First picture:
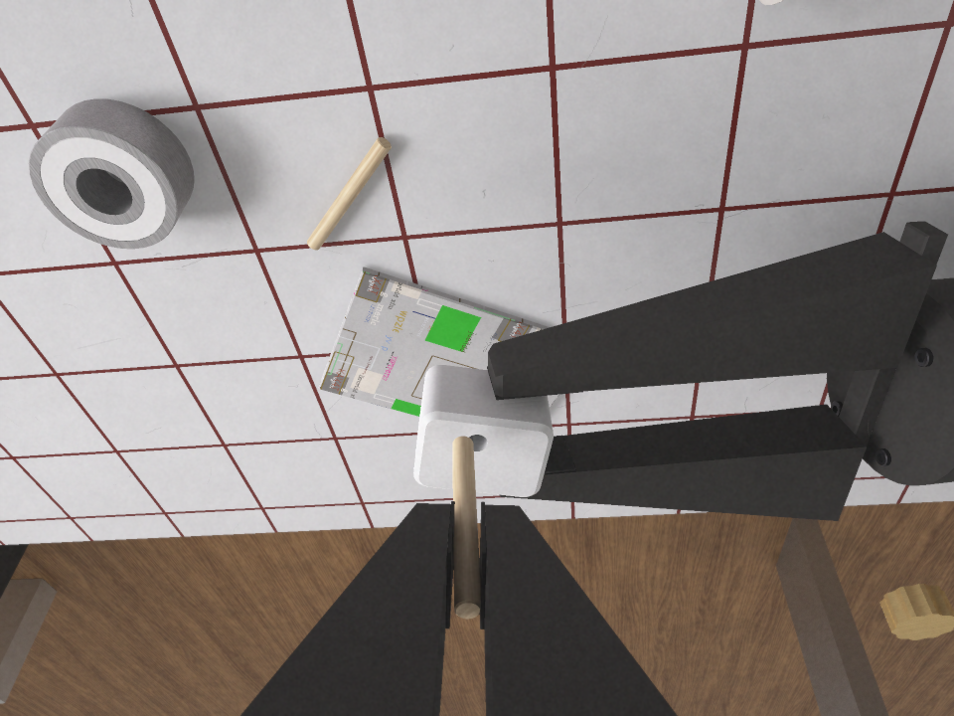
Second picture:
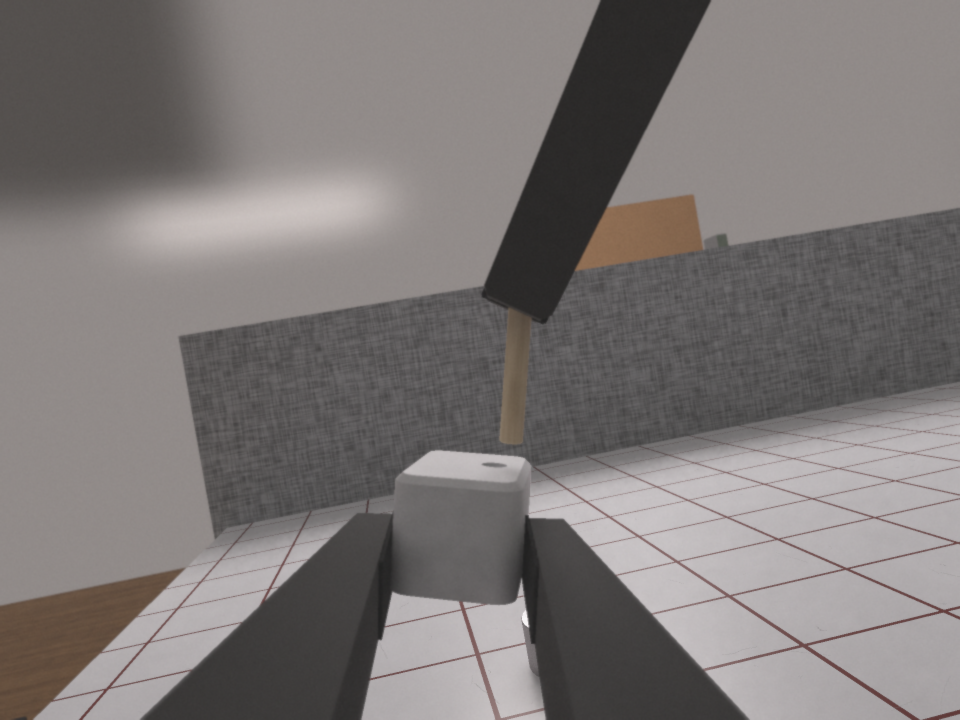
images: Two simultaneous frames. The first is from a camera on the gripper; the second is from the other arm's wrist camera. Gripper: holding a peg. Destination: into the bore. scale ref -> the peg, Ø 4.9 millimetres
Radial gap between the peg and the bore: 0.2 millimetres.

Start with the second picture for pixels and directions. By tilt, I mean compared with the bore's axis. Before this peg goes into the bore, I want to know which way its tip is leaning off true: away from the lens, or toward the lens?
Away from the lens
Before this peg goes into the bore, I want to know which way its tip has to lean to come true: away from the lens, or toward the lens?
Toward the lens
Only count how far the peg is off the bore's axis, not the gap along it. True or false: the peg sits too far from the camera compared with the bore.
True
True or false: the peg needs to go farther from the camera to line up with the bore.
False
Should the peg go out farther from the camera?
No
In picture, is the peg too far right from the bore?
Yes
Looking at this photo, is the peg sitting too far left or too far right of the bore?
It's sitting too far right.
